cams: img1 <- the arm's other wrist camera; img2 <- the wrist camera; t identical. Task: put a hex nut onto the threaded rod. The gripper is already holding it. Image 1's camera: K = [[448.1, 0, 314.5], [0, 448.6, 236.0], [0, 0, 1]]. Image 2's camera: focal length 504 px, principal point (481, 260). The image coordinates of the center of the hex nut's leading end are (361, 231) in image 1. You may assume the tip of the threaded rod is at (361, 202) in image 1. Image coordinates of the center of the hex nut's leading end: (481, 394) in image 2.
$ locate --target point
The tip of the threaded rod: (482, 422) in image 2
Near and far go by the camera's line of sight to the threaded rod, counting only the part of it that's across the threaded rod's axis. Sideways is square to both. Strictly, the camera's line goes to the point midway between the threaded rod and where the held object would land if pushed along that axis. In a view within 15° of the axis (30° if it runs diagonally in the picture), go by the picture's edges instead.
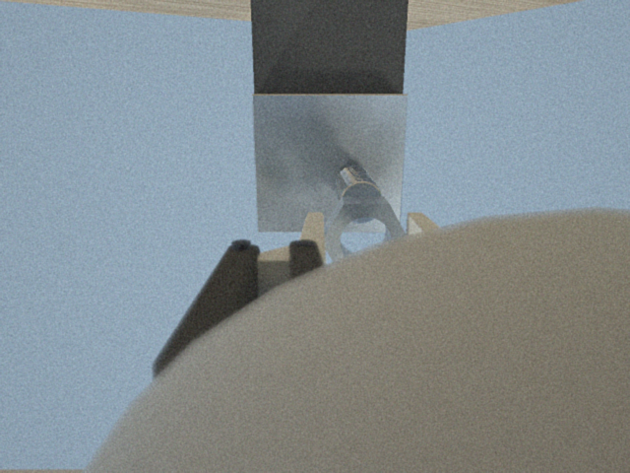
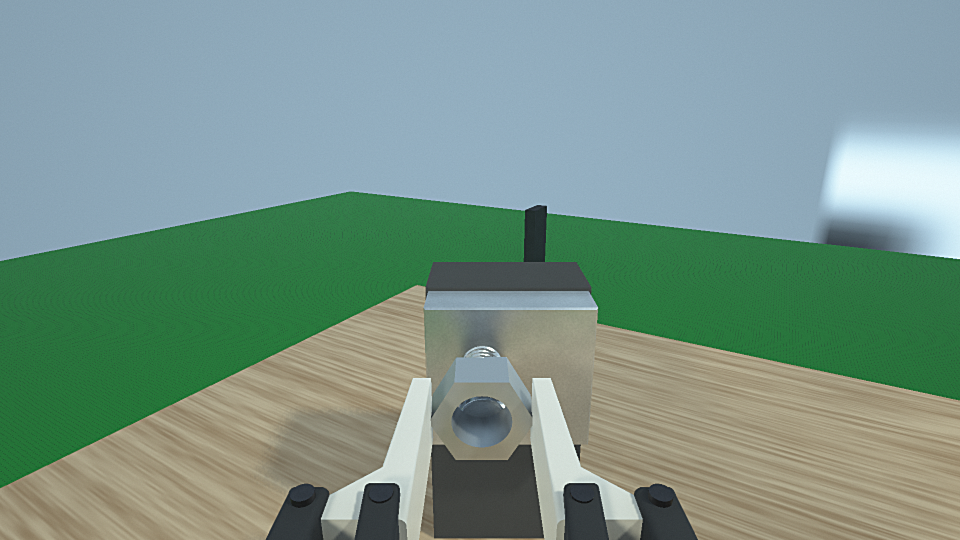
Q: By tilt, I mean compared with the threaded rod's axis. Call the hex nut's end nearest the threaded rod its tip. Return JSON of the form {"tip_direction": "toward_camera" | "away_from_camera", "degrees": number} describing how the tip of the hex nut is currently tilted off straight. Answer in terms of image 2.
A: {"tip_direction": "toward_camera", "degrees": 2}
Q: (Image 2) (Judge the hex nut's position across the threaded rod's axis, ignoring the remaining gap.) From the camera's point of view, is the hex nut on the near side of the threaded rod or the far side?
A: The near side.
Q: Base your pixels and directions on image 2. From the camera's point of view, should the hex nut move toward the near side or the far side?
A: Toward the far side.
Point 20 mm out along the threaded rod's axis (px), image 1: (368, 217)
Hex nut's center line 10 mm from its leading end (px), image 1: (364, 239)
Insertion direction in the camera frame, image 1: [0.00, -0.30, 0.95]
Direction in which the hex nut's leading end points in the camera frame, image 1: [0.01, -0.27, 0.96]
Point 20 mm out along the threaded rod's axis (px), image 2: (482, 466)
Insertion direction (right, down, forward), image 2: [0.00, -0.30, 0.96]
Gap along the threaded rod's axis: 0.6 mm
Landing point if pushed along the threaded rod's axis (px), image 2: (481, 392)
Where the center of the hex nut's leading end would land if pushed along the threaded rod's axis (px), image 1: (361, 230)
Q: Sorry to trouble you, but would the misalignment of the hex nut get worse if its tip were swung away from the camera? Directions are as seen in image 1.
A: Yes
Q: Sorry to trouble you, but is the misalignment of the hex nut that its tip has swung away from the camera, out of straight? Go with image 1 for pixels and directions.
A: Yes
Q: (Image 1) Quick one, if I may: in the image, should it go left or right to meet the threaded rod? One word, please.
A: right
